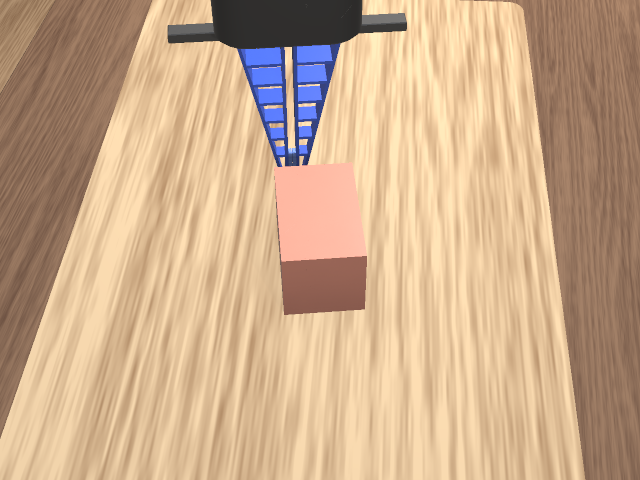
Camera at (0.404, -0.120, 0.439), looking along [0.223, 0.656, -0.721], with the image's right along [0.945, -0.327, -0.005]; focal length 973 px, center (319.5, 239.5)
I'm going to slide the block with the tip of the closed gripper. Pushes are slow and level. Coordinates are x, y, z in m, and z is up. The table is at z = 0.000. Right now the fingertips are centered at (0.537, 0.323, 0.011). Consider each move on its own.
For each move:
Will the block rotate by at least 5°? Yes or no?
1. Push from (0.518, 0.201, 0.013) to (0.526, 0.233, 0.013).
No
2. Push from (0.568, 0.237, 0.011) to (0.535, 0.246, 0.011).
Yes
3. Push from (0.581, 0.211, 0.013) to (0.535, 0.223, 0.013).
Yes
